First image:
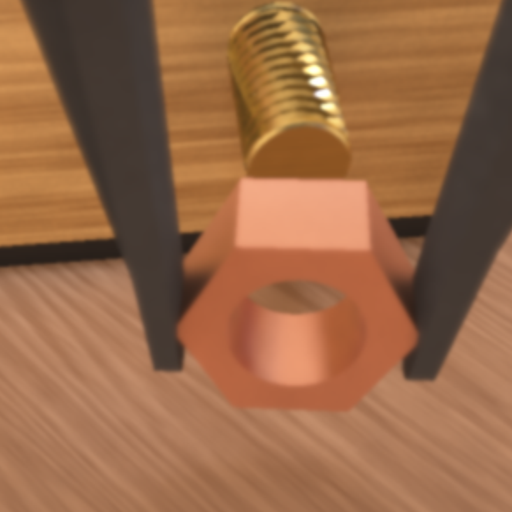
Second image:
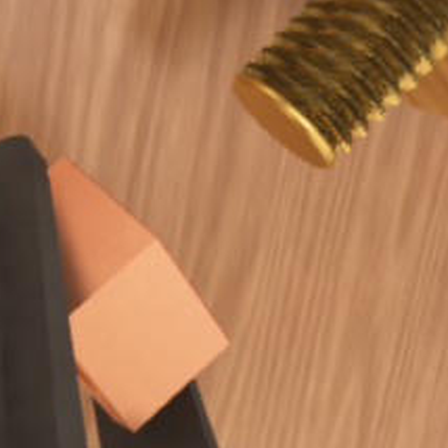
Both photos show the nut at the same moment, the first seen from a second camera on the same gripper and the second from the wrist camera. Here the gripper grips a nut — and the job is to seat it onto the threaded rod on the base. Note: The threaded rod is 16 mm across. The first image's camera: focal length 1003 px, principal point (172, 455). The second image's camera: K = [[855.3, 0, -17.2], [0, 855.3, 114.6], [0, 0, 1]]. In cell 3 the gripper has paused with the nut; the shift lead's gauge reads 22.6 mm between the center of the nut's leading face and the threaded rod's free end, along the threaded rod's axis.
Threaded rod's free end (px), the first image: (298, 167)
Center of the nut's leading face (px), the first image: (297, 264)
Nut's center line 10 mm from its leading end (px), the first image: (296, 315)
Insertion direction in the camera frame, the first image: [-0.06, -0.83, 0.55]
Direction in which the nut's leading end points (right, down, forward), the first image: [0.09, -0.75, 0.66]
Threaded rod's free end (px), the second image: (277, 125)
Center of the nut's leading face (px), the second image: (135, 252)
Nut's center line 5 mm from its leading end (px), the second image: (102, 281)
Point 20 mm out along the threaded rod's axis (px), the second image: (157, 243)
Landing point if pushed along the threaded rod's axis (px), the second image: (277, 112)
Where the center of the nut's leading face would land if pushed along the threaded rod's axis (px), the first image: (276, 148)

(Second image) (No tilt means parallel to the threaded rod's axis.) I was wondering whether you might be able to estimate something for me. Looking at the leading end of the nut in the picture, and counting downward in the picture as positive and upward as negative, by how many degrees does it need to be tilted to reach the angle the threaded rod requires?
-2.9°

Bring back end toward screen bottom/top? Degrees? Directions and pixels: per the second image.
Toward screen bottom, 2.9°

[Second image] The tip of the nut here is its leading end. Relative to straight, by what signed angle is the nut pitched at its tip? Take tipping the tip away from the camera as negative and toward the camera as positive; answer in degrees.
-11.3°

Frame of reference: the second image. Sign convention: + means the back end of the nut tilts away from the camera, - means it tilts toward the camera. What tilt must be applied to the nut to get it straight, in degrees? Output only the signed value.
+11.3

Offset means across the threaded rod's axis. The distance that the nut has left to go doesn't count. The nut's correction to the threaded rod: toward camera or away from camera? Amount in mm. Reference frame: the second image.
Away from camera, 5.0 mm.

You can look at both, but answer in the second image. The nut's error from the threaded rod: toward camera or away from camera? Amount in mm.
Toward camera, 5.0 mm.

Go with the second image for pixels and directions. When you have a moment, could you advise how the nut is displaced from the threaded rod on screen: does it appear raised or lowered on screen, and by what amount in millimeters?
Raised, 1.0 mm

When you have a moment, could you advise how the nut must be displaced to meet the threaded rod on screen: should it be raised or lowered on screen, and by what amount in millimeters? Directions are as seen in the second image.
Lowered, 1.0 mm
